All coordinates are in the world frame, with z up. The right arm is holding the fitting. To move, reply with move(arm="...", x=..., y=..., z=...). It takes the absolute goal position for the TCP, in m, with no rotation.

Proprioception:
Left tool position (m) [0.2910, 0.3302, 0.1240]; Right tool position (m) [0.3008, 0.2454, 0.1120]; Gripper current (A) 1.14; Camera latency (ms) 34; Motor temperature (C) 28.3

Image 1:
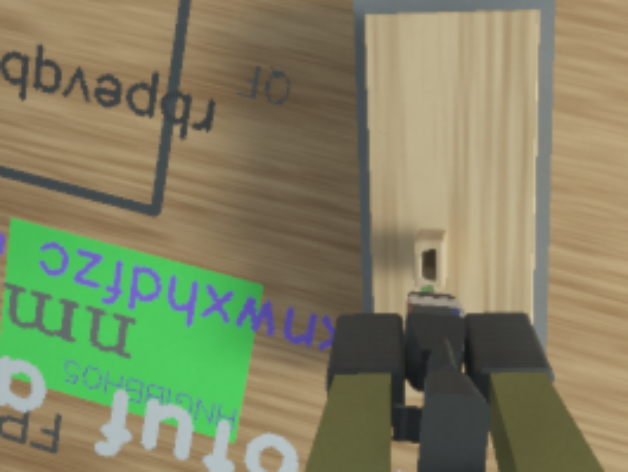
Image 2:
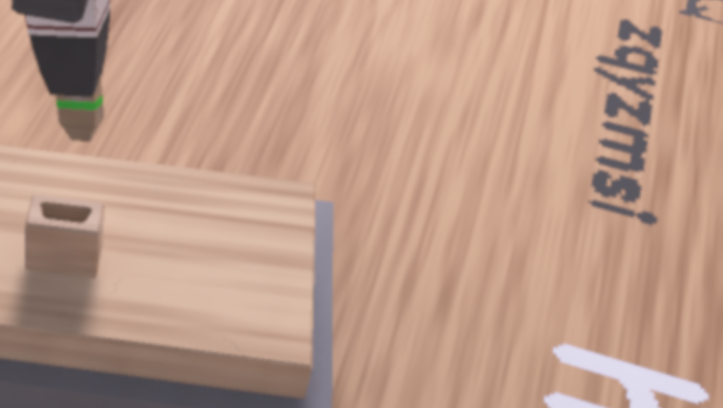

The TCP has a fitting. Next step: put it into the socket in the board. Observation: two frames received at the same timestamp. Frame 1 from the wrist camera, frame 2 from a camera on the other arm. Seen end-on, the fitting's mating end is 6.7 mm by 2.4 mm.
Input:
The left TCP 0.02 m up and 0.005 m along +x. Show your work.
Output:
Now at [0.2910, 0.3302, 0.1240]
Move by [0.0050, 0.0000, 0.0200]
x: 0.2910 + 0.0050 = 0.2960
y: 0.3302 + 0.0000 = 0.3302
z: 0.1240 + 0.0200 = 0.1440
Answer: move(arm="left", x=0.2960, y=0.3302, z=0.1440)
